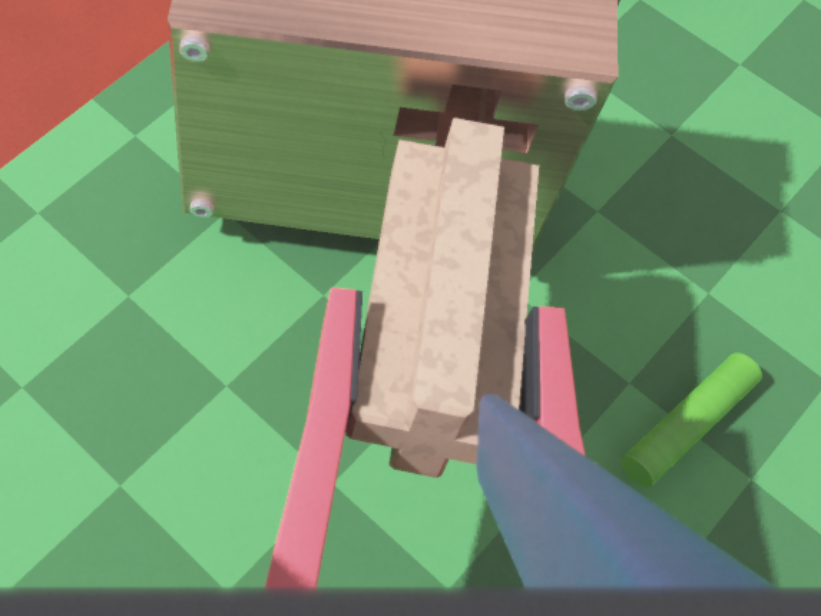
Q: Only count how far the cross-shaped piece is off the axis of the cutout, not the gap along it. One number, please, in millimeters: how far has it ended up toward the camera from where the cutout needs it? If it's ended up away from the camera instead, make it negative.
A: +1.0 mm

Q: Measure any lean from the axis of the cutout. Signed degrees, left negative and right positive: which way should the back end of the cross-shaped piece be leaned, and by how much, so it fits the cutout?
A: +3°

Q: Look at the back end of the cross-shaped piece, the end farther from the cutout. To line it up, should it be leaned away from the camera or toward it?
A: Away

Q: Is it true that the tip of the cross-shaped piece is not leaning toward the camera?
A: Yes
